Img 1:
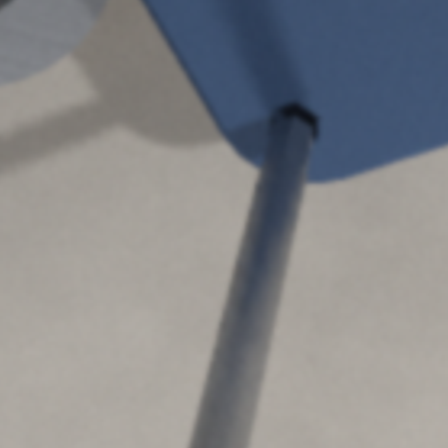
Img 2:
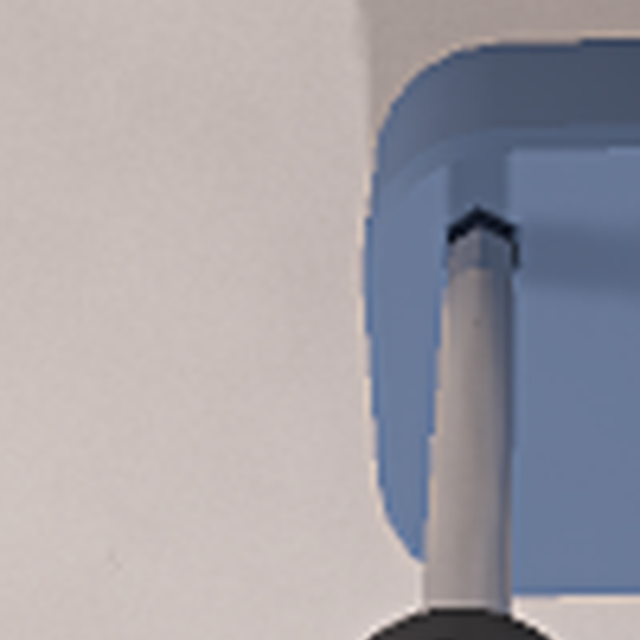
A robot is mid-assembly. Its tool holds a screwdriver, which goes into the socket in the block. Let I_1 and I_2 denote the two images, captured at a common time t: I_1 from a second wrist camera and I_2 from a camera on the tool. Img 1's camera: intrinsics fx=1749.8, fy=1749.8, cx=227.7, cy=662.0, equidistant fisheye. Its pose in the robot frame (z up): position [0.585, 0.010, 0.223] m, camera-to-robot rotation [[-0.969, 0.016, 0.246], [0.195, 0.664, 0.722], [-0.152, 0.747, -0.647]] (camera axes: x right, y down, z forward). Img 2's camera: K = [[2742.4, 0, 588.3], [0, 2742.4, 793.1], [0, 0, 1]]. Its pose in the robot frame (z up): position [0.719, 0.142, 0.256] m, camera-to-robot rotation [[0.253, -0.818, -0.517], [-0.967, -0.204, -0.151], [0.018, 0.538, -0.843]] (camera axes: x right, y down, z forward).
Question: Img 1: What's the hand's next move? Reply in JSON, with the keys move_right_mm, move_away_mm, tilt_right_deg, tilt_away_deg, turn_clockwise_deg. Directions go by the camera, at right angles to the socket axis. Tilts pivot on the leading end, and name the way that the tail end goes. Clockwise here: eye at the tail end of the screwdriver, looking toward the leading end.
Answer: {"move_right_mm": -0.2, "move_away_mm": 0.0, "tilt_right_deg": 0, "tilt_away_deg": 0, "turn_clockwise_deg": 0}
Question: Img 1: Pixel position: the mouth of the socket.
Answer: x=293, y=126
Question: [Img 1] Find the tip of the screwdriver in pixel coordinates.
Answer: x=292, y=134
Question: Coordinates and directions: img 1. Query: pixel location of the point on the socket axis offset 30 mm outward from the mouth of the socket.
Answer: x=261, y=256
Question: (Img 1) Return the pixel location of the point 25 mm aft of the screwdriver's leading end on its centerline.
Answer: x=267, y=242
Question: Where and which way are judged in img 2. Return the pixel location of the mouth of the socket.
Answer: x=483, y=247
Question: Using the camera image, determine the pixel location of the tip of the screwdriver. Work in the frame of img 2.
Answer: x=481, y=258
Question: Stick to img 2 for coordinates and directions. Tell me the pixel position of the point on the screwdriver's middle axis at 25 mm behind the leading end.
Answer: x=476, y=375
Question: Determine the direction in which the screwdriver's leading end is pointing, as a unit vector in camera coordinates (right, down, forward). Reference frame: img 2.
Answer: [-0.02, -0.54, 0.84]
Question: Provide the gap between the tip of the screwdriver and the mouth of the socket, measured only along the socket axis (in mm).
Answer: 2.1
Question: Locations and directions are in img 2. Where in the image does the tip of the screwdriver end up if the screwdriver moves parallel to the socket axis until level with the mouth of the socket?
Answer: x=482, y=249
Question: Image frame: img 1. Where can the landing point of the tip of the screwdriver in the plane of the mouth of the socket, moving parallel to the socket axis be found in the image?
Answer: x=294, y=126
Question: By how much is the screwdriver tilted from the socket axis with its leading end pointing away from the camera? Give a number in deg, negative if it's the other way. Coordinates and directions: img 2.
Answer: 0
